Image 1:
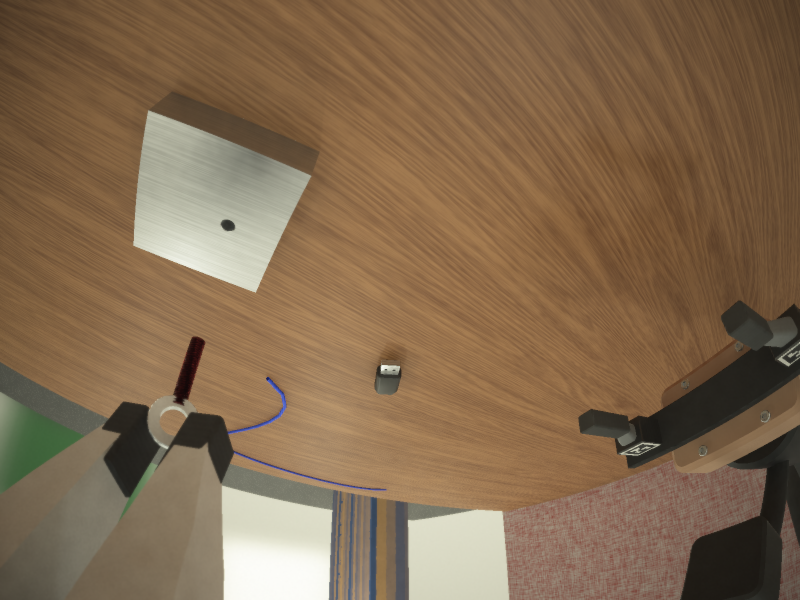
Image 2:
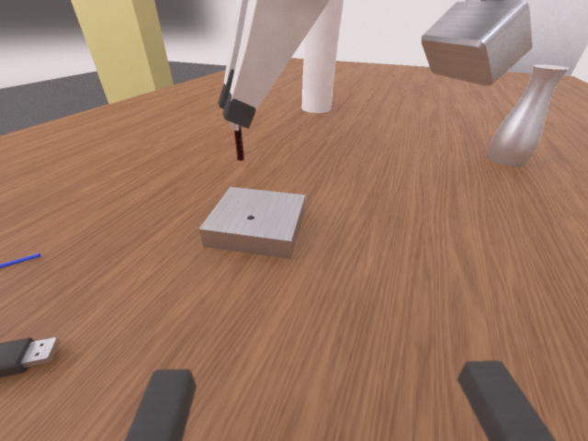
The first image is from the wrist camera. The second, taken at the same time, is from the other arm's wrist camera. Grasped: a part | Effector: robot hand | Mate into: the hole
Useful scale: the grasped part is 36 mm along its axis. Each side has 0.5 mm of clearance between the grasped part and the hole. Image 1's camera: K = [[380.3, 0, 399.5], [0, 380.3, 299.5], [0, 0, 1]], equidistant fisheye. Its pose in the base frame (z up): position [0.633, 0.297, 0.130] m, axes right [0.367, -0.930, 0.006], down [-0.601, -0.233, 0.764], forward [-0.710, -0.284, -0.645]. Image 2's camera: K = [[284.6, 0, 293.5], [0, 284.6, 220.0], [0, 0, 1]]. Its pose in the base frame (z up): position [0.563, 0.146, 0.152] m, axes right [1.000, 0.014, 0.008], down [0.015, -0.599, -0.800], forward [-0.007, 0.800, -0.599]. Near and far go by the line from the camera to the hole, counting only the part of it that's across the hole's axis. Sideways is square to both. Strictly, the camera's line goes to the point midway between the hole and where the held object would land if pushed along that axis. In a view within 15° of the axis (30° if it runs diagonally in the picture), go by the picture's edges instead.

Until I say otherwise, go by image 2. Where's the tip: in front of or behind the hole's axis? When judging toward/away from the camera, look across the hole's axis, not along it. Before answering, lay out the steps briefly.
Image 2: tip at x=241, y=159, hole at x=250, y=217
Image 1: tip at x=198, y=340, hole at x=227, y=225
Let g be the gap along the axis, d the offset away from image 2's camera, and s the offset to the right in image 2
s ≈ -2.6 mm
In image 2 it looks 39.1 mm out along the axis: 0.81 g + 0.59 d = 39.1
In image 1 it looks 5.9 mm across the axis (right is positive): -0.88 d - 0.47 s = 5.9
Solving: g = 52.1 mm, d = -5.3 mm
So: in front
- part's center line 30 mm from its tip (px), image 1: x=172, y=429
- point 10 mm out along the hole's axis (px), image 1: x=219, y=242
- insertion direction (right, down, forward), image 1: [-0.01, -0.76, 0.64]
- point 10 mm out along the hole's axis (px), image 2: x=249, y=206
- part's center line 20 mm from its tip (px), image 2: x=237, y=129
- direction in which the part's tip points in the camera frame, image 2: [-0.01, 0.80, 0.60]
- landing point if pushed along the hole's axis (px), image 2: x=247, y=221
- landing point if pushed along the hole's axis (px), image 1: x=240, y=231

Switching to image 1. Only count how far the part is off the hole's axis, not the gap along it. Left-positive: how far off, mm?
-5.9 mm

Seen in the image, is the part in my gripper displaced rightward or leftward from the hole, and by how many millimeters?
Rightward, 5.9 mm
